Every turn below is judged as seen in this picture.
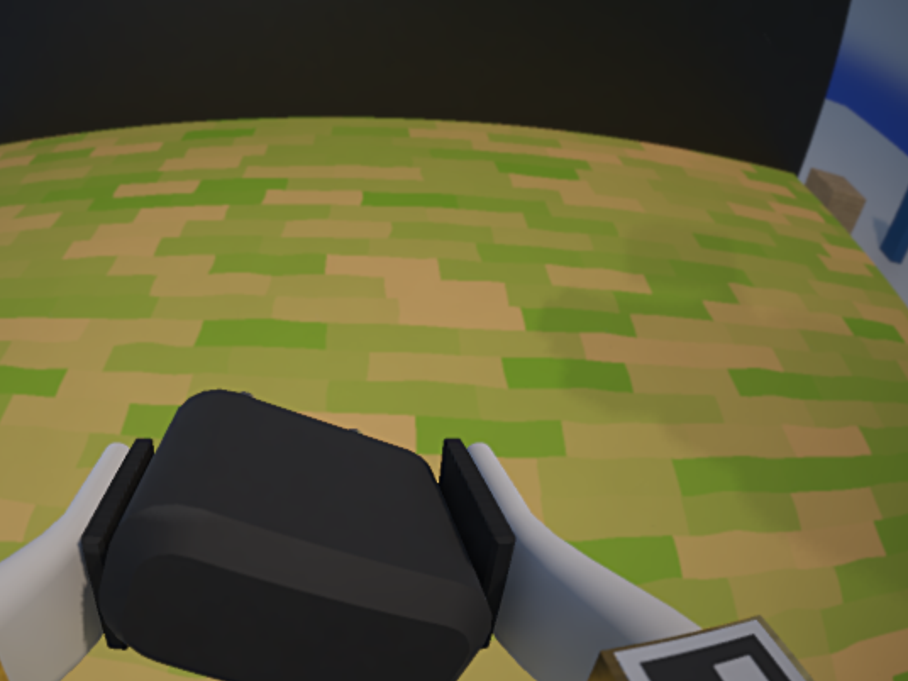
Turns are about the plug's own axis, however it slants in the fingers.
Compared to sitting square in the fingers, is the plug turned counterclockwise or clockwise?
Clockwise
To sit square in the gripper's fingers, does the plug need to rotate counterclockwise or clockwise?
Counterclockwise
